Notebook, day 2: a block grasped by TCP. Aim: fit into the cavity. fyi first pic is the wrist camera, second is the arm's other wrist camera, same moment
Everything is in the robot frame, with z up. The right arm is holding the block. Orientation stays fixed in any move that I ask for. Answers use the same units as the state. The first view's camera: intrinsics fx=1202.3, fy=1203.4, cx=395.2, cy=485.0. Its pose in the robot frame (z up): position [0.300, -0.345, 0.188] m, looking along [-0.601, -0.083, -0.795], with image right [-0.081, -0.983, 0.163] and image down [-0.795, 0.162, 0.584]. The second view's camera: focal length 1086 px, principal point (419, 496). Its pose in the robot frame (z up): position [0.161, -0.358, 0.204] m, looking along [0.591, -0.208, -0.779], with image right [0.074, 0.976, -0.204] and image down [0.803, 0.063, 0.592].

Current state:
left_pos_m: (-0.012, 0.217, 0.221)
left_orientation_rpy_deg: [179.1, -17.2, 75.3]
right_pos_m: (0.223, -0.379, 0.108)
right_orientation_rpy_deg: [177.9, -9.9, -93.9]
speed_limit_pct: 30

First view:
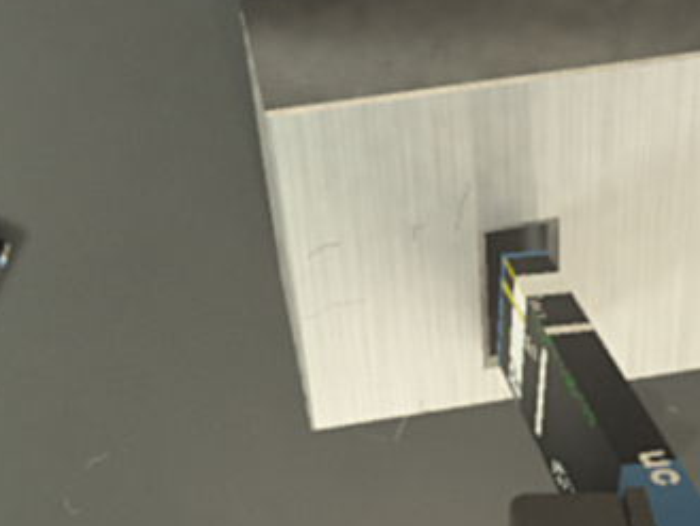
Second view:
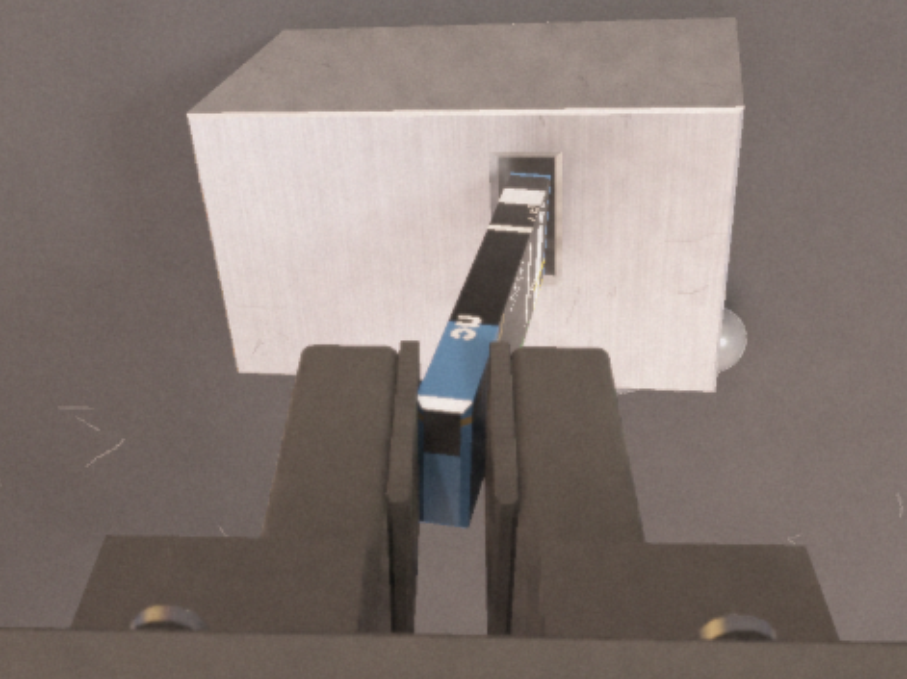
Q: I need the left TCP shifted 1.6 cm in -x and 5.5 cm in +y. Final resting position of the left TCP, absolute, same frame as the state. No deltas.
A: (-0.028, 0.272, 0.221)

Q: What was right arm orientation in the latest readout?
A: [177.9, -9.9, -93.9]

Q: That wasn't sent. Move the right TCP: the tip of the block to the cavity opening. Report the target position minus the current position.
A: (0.000, -0.001, -0.002)
